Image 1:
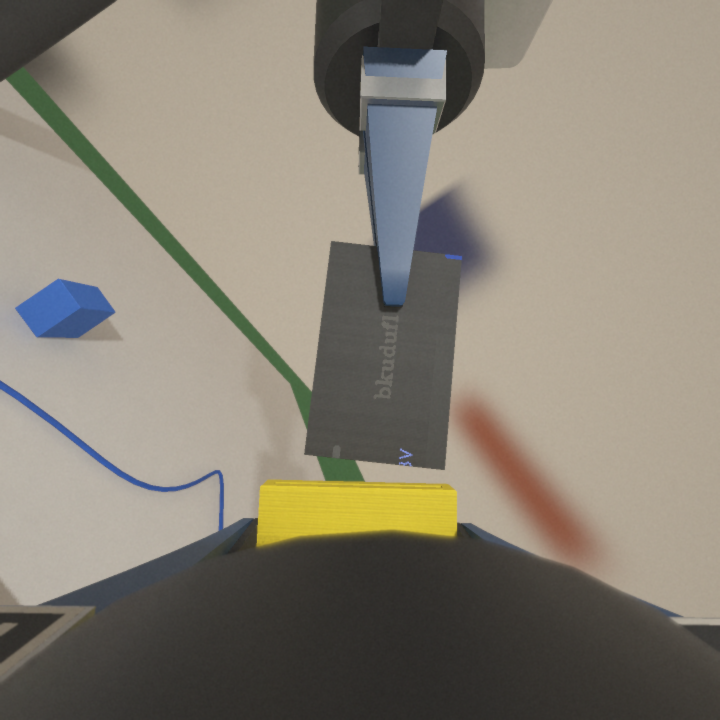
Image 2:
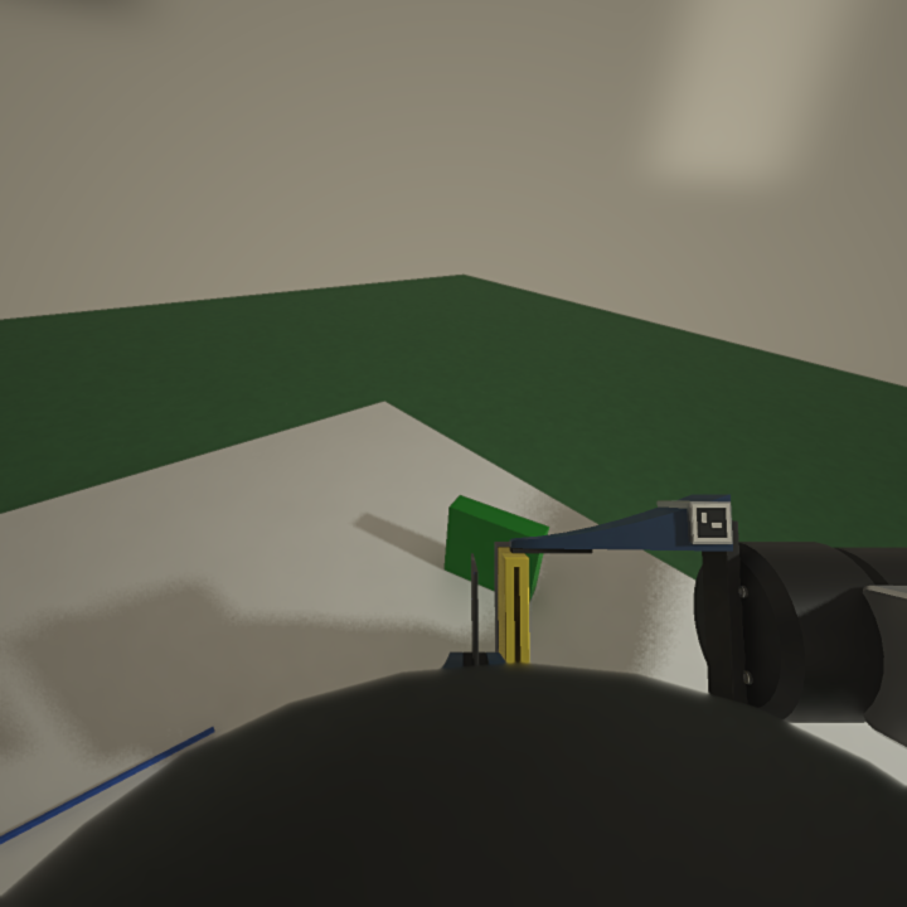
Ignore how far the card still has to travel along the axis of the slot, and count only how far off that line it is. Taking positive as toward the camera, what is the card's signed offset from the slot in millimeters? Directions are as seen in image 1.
-18.2 mm
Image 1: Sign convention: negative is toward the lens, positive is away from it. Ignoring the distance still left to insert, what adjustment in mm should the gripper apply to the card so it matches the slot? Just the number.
-18.2
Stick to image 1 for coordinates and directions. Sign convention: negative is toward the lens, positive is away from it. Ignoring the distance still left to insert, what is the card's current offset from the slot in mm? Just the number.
18.2
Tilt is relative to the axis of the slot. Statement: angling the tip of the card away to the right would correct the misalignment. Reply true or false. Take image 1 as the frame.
true
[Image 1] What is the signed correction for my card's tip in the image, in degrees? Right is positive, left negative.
4.7°
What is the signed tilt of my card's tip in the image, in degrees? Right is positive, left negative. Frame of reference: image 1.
-4.7°
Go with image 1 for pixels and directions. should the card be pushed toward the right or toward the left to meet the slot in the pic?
toward the left
